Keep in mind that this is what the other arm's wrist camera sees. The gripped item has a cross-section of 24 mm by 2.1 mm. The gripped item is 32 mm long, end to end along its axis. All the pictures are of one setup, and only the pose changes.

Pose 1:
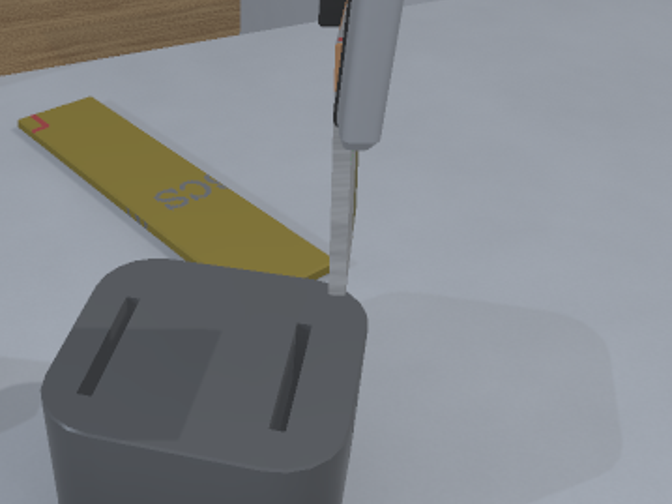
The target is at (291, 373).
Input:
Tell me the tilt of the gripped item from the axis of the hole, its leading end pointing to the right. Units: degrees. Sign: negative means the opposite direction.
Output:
3

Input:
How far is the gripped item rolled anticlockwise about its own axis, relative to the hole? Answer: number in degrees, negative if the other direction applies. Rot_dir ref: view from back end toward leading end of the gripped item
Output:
3

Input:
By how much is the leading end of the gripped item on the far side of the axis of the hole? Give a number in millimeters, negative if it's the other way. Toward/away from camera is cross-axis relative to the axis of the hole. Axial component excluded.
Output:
1

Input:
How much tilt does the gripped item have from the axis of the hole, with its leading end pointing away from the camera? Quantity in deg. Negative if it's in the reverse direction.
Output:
-5

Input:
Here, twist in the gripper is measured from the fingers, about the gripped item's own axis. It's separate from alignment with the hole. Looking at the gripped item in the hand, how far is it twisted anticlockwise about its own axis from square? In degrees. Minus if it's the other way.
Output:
-9

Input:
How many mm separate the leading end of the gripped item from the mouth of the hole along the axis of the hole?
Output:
23 mm

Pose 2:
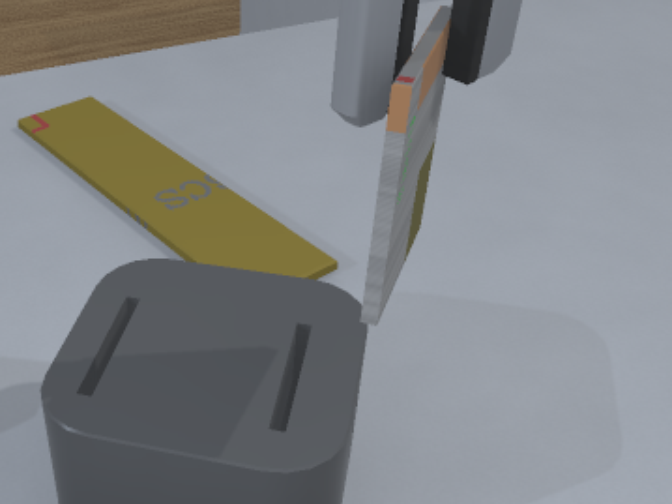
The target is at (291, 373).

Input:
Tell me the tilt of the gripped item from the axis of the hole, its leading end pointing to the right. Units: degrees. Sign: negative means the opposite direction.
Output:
0

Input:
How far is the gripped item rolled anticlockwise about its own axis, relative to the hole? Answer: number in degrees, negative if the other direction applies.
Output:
-9

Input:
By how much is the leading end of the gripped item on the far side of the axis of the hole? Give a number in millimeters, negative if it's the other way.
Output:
-1

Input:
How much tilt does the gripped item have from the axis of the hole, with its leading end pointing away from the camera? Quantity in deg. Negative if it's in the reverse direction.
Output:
0

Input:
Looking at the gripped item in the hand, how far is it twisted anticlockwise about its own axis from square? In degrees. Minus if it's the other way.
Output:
29

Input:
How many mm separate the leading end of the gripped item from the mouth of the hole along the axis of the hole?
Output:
22 mm

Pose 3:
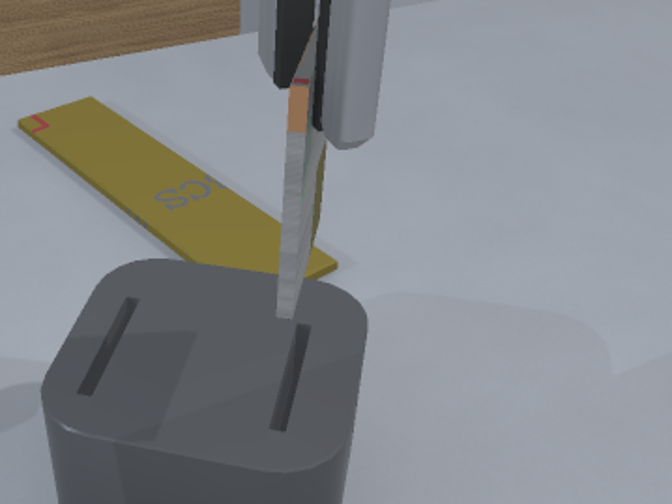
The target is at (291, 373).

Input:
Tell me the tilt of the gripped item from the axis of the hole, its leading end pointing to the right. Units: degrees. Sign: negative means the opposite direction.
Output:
0

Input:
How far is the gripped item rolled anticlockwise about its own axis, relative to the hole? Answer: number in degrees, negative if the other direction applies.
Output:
0

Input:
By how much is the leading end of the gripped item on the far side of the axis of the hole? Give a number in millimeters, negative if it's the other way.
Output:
0

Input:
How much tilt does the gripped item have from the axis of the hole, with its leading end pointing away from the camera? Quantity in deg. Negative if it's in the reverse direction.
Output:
0

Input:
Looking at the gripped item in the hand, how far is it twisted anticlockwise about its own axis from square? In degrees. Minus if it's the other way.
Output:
-32

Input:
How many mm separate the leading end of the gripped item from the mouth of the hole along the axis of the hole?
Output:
20 mm

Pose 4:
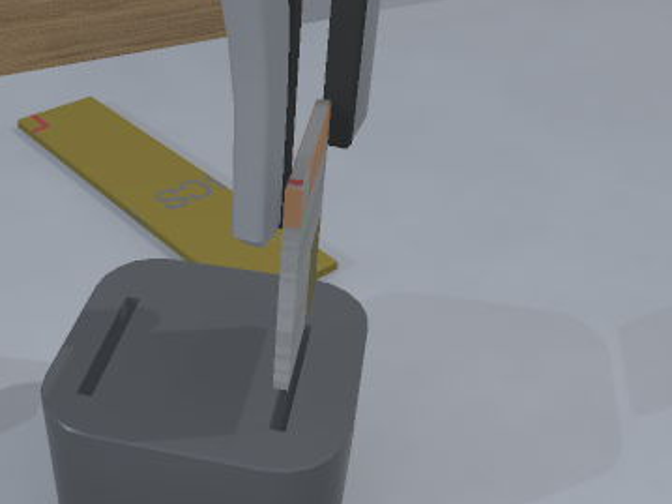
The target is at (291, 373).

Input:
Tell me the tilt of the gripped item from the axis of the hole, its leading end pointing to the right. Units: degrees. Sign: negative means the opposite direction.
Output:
0

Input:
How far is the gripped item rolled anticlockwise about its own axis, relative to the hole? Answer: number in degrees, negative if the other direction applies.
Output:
0

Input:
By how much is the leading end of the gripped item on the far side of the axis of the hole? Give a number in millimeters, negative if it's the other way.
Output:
0

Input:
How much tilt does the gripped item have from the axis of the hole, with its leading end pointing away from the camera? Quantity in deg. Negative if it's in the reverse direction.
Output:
0

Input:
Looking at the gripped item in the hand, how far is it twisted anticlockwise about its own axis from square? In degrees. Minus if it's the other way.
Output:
13

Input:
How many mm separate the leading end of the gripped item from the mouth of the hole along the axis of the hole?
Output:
8 mm

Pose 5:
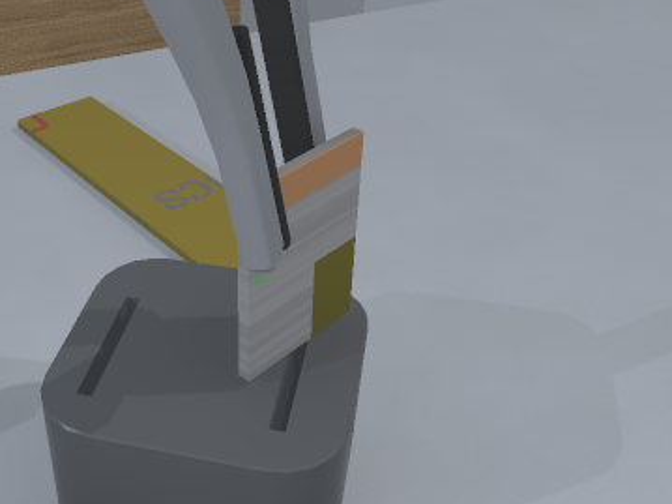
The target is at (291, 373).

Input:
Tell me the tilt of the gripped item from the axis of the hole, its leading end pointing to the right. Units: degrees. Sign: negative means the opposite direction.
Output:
2

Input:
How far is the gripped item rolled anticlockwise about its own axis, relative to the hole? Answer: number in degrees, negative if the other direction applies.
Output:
-31

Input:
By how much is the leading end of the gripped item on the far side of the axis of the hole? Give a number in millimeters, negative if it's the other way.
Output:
6

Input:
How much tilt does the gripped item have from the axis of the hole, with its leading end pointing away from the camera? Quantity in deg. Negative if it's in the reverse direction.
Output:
-2

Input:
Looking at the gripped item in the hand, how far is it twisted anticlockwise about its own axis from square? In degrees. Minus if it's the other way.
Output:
-25

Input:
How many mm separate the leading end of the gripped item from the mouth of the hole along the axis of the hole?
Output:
2 mm

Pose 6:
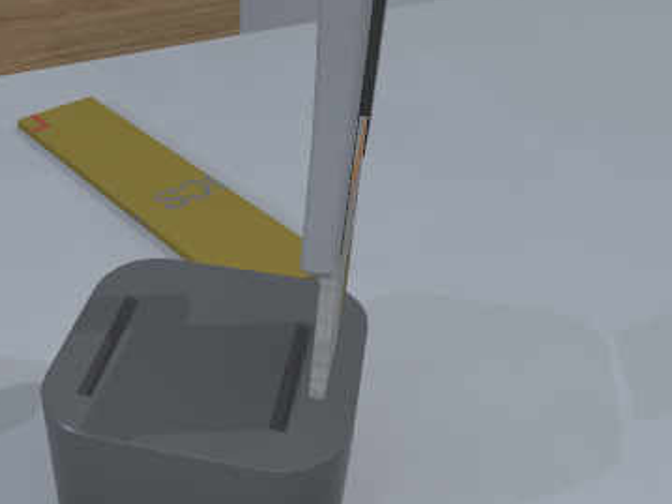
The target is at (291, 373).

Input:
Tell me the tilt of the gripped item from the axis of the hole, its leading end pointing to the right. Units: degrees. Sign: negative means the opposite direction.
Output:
0

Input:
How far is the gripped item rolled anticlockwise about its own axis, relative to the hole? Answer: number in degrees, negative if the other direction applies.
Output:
0

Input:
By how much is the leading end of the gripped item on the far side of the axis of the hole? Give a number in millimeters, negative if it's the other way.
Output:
2

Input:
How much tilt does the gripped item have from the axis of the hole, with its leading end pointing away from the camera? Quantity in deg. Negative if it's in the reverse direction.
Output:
-2

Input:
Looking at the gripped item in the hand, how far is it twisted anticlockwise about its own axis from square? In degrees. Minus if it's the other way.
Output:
0

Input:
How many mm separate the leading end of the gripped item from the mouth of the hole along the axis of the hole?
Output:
5 mm

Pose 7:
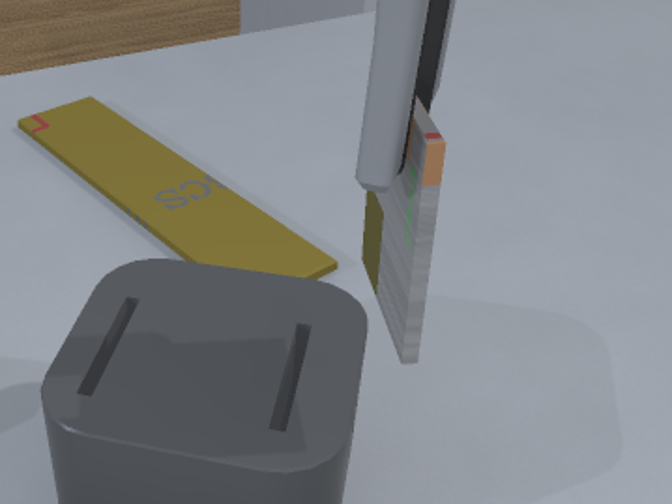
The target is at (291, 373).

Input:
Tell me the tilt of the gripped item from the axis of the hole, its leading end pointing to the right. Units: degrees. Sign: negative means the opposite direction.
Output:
3

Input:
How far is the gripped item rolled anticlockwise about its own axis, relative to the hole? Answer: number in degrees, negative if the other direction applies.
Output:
18

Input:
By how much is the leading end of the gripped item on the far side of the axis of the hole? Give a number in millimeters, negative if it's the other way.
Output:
0

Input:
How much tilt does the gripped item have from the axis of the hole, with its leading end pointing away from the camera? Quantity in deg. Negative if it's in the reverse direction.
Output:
0

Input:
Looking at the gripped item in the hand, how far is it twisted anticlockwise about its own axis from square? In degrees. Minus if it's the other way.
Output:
27

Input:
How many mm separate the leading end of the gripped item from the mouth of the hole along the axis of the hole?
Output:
15 mm

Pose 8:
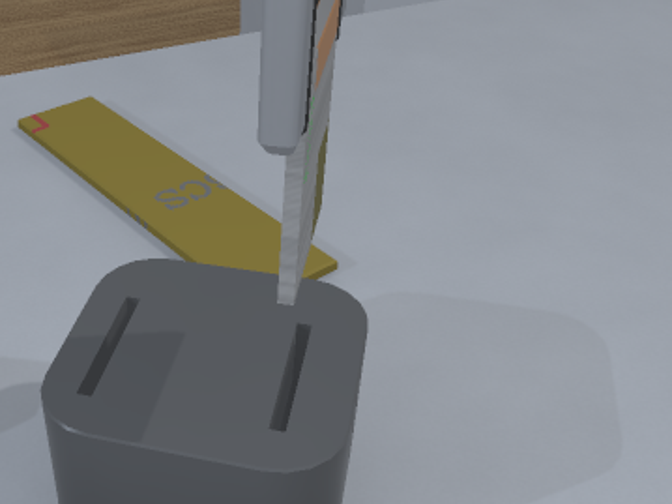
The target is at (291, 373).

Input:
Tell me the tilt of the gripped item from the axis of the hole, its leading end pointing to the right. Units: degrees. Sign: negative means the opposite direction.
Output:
0

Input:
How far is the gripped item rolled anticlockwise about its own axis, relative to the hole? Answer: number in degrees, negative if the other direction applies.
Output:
0

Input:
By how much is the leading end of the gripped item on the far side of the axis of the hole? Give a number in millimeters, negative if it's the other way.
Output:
0

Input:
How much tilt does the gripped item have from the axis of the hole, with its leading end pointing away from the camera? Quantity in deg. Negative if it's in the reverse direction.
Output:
0

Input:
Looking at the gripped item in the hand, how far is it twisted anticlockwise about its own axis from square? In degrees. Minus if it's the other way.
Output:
0

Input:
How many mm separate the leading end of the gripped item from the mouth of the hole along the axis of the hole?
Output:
23 mm
